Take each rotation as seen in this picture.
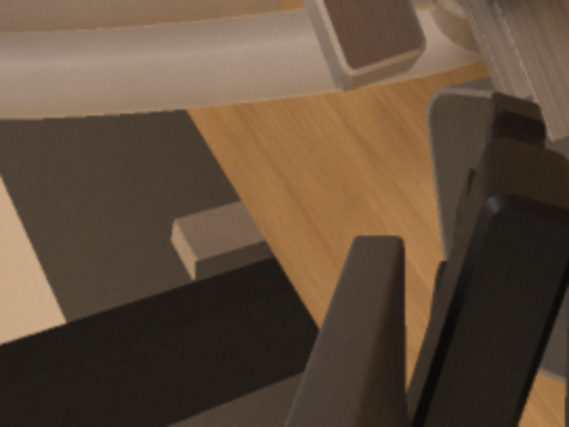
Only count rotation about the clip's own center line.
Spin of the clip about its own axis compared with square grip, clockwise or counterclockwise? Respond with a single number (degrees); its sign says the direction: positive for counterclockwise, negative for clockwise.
-16.2
